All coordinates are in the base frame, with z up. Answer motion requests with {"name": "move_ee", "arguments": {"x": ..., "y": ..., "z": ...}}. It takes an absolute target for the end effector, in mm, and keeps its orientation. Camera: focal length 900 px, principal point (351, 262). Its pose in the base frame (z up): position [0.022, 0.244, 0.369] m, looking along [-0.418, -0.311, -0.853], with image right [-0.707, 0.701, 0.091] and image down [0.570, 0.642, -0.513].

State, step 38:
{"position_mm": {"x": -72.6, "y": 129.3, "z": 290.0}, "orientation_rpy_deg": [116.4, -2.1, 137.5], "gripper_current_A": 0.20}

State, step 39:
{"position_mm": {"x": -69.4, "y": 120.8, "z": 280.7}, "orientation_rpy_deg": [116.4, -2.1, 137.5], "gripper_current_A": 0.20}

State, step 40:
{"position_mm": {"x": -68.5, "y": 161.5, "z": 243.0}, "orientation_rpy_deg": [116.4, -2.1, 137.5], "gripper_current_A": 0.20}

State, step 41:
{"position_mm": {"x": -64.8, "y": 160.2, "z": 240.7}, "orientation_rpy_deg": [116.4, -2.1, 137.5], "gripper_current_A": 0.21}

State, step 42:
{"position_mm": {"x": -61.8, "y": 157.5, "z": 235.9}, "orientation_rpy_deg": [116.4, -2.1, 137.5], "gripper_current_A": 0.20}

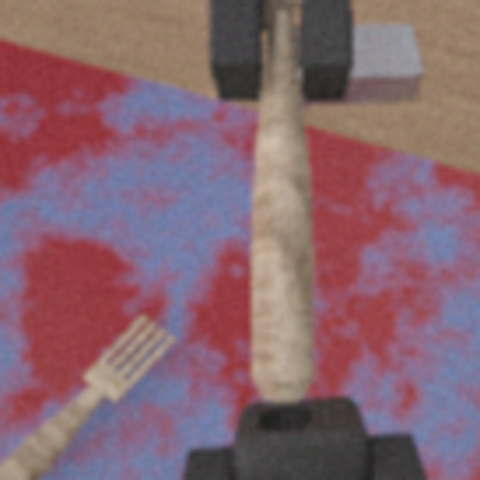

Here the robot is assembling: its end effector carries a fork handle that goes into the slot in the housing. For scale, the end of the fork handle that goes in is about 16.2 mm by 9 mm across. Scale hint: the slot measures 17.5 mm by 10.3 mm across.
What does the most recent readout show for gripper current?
0.20 A
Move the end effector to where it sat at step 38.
{"name": "move_ee", "arguments": {"x": -72.6, "y": 129.3, "z": 290.0}}
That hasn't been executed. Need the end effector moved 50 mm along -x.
{"name": "move_ee", "arguments": {"x": -111.8, "y": 157.5, "z": 235.9}}
